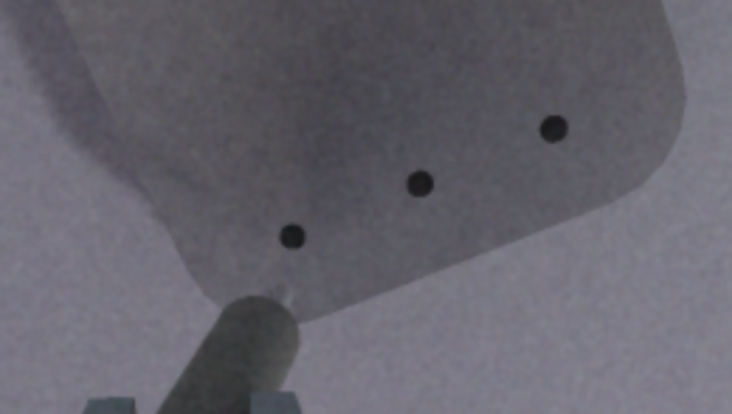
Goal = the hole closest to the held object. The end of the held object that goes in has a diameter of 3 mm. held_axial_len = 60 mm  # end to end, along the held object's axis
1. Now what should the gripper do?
Swing the held object's tail end 7 deg right, pivoting on its tip. Shift the held object 2.9 mm towards the camera. Then push it straight in.

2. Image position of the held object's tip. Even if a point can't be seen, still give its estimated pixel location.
(287, 283)

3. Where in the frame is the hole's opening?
(292, 236)

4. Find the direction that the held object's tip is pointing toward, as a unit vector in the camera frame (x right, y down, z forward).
[0.20, -0.44, 0.87]

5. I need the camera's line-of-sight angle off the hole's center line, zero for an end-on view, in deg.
18 deg

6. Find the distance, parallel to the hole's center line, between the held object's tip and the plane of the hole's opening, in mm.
11.0 mm

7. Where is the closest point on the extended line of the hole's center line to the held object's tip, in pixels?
(287, 262)

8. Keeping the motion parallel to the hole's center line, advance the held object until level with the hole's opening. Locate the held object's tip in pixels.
(292, 257)

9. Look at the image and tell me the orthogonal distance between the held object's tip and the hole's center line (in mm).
2.9 mm
